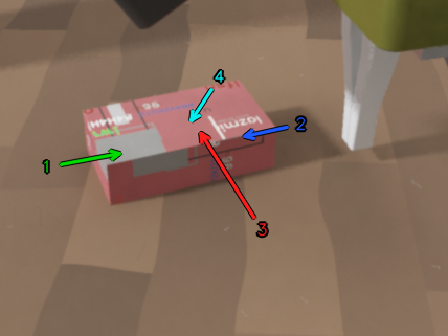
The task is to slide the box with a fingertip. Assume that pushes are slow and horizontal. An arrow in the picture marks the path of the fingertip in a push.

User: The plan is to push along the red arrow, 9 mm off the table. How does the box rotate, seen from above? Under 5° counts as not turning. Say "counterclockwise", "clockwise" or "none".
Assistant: counterclockwise
